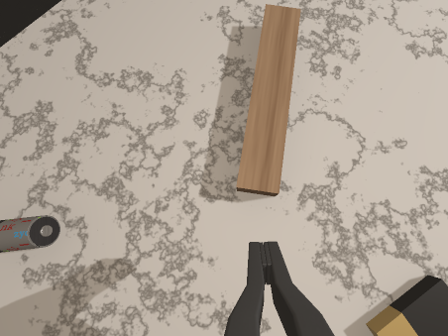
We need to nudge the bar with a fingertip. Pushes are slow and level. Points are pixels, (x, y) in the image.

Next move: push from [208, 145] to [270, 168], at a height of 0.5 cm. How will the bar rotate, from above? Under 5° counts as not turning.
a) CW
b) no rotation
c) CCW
c
